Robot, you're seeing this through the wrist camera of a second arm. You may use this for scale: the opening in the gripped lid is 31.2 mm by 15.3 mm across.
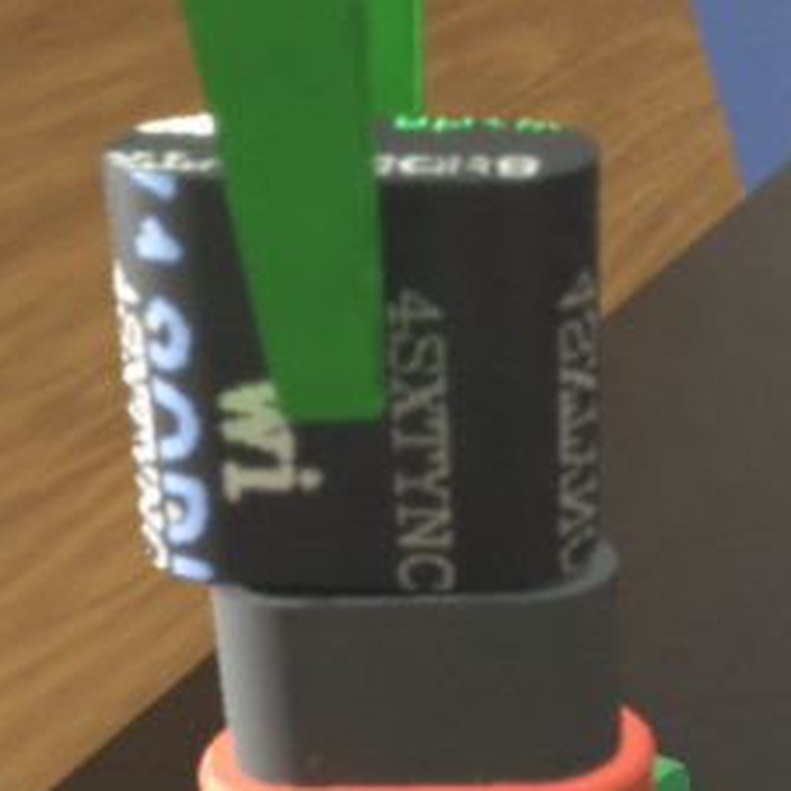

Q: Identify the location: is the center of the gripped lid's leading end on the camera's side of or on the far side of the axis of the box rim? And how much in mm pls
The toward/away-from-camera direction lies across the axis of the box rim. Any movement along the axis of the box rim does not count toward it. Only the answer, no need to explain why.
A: far side, 2.9 mm

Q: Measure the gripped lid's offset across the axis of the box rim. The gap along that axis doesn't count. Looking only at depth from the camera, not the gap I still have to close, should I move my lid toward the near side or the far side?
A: Toward the near side.

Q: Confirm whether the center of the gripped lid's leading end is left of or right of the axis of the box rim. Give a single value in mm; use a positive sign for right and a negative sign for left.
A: -2.8

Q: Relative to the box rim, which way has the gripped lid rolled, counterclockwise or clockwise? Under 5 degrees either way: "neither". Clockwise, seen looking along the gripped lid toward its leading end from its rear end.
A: neither

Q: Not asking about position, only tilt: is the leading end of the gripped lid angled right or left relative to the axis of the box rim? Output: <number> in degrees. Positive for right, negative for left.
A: -1

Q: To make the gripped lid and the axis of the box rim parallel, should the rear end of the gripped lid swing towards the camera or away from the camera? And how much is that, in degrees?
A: away, 4 degrees

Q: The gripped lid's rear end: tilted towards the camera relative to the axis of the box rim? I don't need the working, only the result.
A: yes

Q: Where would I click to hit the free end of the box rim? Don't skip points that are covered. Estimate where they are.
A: [415, 565]

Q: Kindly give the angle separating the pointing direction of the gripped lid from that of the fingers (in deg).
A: 8 degrees

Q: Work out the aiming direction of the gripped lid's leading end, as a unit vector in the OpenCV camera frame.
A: [-0.02, 0.90, 0.44]

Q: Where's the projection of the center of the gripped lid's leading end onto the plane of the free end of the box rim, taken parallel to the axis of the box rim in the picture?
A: [377, 554]

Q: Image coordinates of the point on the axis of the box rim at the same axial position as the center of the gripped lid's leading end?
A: [414, 547]
